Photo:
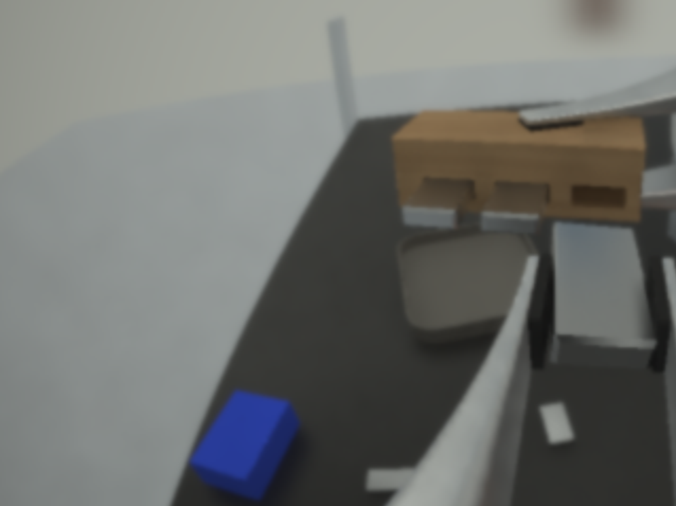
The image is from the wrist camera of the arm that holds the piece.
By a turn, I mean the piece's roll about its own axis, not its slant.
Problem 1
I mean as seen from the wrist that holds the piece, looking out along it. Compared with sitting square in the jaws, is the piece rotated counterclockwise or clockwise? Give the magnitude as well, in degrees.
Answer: Clockwise, 8°
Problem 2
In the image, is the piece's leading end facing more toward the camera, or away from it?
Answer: Away
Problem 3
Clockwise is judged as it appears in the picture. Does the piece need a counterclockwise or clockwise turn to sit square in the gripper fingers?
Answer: Counterclockwise
